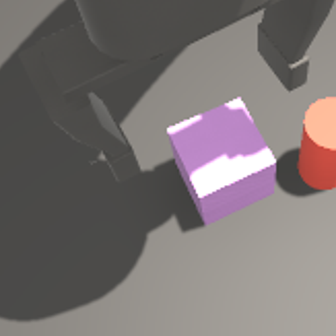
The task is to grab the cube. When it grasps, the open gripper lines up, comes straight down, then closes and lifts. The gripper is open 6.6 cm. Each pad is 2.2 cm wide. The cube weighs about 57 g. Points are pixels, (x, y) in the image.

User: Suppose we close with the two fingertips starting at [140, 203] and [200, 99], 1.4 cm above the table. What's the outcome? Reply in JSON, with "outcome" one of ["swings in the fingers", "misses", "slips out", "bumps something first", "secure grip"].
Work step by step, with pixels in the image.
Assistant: Way in: clear.
The fingers overlap it by 2.6 cm from their tips.
They meet a corner or a slope.
That's too steep for friction to hold.
Answer: {"outcome": "slips out"}
